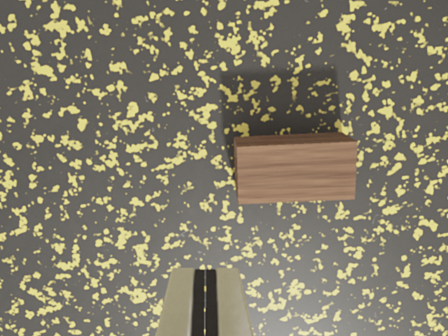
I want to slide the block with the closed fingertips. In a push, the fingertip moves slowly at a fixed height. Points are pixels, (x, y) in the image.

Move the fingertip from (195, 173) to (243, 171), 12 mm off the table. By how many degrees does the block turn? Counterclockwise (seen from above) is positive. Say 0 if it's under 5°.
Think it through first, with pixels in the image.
In the image, it goes mostly right.
The center of mass is at (292, 167).
The push's line passes through the center of mass.
Pushing right, through the center of mass, slides it with almost no turn.
Answer: 0
